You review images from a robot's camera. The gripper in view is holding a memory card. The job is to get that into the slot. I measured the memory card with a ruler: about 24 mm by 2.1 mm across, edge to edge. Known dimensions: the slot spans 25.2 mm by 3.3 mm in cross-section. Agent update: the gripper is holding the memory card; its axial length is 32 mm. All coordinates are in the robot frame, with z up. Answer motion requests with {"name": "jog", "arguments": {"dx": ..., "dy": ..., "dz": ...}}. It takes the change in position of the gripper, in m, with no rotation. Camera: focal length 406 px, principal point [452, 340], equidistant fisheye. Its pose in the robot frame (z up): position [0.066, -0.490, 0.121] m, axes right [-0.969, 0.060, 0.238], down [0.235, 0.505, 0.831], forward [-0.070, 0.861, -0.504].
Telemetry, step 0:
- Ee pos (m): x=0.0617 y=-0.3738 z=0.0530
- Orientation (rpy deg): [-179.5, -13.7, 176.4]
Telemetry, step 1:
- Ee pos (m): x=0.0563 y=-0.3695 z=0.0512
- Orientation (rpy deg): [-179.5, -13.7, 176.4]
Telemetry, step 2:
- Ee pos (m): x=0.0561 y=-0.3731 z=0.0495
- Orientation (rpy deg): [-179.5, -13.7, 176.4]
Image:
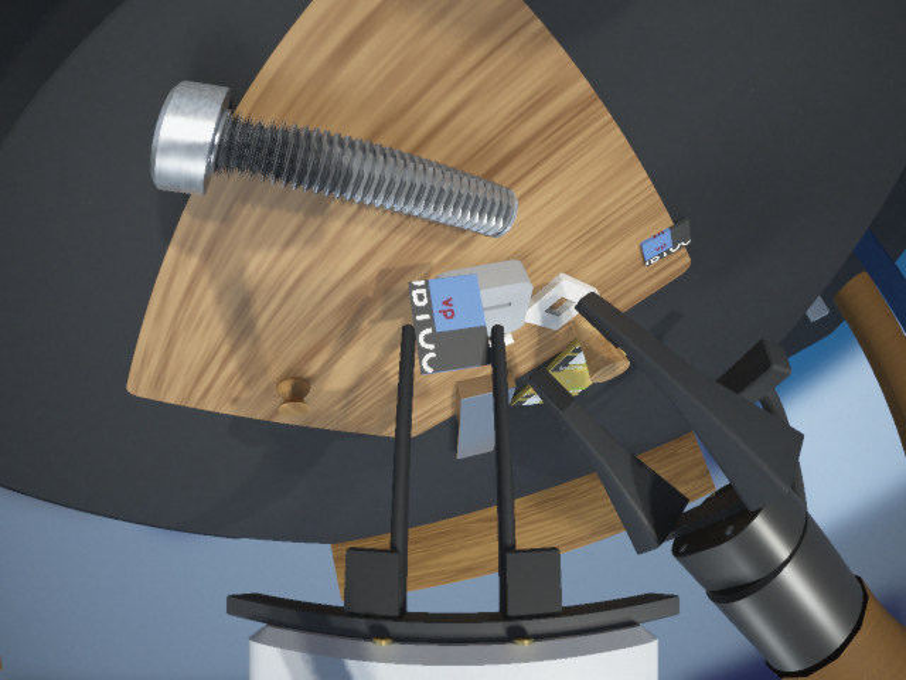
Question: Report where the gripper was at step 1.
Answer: x=0.0563 y=-0.3695 z=0.0512
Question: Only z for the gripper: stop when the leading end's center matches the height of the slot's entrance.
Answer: {"name": "jog", "arguments": {"dx": 0.0000, "dy": 0.0000, "dz": -0.0177}}
